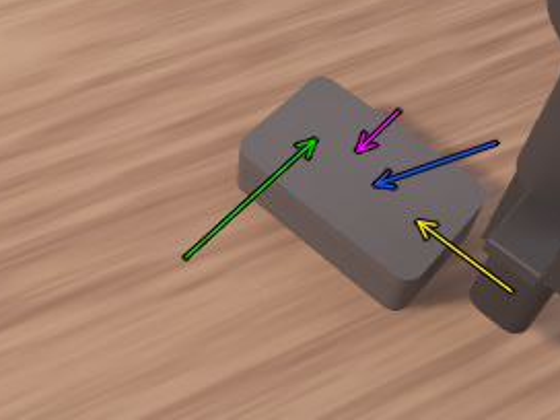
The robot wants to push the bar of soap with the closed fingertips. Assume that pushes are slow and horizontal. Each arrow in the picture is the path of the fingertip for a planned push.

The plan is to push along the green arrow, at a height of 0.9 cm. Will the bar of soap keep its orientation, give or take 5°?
No
